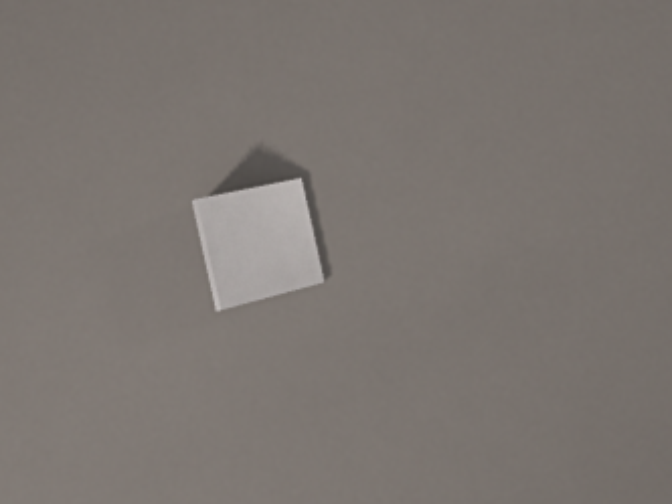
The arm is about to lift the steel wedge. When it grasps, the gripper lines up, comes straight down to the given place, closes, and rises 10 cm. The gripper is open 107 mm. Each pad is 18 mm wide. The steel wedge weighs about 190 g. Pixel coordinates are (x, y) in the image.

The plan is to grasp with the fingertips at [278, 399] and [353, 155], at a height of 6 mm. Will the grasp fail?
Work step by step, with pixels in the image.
Way in: clear.
The fingers overlap it by 4 mm from their tips.
They meet a corner or a slope.
That's too steep for friction to hold.
Answer: Yes.
